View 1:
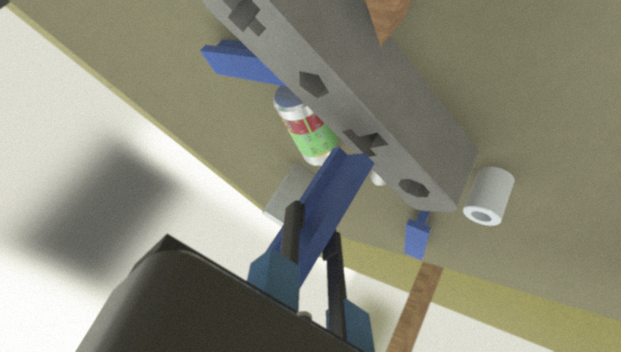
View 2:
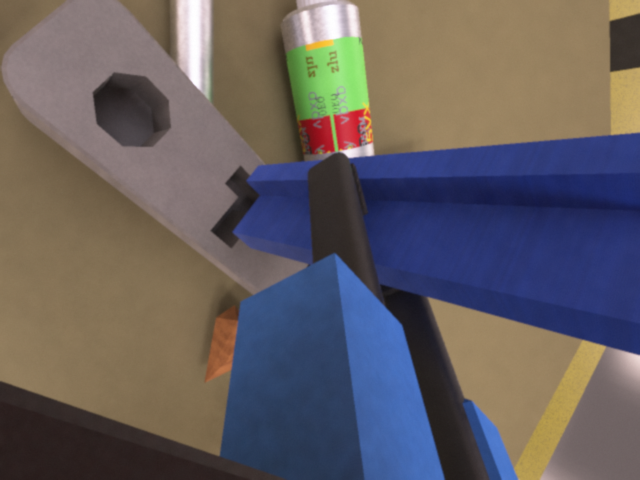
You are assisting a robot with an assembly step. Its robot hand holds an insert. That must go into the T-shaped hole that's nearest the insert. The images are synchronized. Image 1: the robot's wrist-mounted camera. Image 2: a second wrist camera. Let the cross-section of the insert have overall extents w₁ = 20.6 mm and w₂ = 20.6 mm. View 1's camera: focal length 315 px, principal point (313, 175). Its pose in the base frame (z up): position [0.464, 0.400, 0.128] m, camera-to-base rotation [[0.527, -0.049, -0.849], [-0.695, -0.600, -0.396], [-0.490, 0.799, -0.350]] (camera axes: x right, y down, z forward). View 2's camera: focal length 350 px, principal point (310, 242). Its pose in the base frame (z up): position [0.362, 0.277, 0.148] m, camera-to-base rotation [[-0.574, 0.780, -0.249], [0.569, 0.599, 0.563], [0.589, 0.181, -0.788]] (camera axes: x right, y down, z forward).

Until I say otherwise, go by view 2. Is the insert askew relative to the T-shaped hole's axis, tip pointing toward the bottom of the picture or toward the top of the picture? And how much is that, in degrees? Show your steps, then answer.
Tip at (261, 213)
50 mm back along its center line: (391, 229)
If it were straight, that would be at (383, 243)
The difference has a component of 16.5 px toward the top of the picture
At about 5.08 px/mm, that's 16.5 / 5.08 = 3.2 mm
Its rear end leans asin(3.2 / 50) = 4° that way, so its tip points toward the bottom of the picture
So: 4° down

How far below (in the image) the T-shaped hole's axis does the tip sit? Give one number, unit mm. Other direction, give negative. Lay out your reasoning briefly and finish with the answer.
Tip at (261, 213), T-shaped hole at (242, 213)
Gap along the axis ≈ 11.3 mm
Pushed straight in, it lands at (245, 209)
Its miss has a component of 4.5 px toward the top of the picture
Scale that way ≈ 3.0 px/mm
Offset = 4.5 / 3.0 = 1.5 mm
So: -1.5

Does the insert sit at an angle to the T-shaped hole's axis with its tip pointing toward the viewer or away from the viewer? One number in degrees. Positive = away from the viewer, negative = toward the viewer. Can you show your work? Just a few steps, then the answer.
If it were straight, the insert would be seen about 29° from end-on
It's seen about 31° from end-on
Its rear end leans 31 - 29 = 2° away from the viewer, so its tip points toward the viewer
So: -2

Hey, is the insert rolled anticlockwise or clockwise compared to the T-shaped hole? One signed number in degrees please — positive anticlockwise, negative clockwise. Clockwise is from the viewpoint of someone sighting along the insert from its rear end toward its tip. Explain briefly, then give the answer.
Across its tip, its midline runs from (241, 240) to (279, 188)
Matched to the T-shaped hole, that would run from (241, 240) to (279, 188)
So it's rolled about 0°
So: 0

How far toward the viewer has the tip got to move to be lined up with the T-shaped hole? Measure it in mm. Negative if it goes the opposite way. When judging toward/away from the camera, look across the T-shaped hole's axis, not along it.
0.6
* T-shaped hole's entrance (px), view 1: (368, 141)
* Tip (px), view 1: (357, 159)
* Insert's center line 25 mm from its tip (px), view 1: (332, 198)
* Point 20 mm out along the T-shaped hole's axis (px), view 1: (351, 171)
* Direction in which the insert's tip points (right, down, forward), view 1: [0.53, -0.80, 0.29]
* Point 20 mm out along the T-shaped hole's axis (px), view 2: (272, 222)
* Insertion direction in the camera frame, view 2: [-0.59, -0.18, 0.79]
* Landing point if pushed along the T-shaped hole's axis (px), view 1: (366, 142)

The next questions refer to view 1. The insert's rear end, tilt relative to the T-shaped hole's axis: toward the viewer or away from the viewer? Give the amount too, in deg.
4° away
